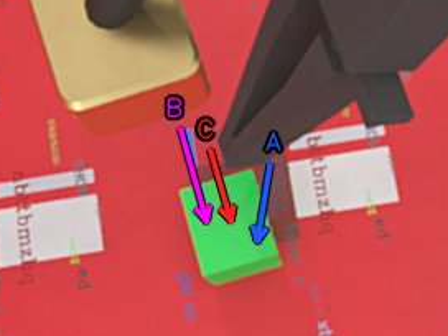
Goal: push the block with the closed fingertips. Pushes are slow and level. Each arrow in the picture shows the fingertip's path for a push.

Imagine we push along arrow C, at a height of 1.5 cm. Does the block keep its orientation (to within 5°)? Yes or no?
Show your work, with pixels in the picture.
The push goes from (210, 150) to (230, 220).
In the picture, it goes mostly down.
The center of mass is at (232, 229).
The push's line passes through the center of mass.
Pushing down, through the center of mass, slides it with almost no turn.
Answer: Yes
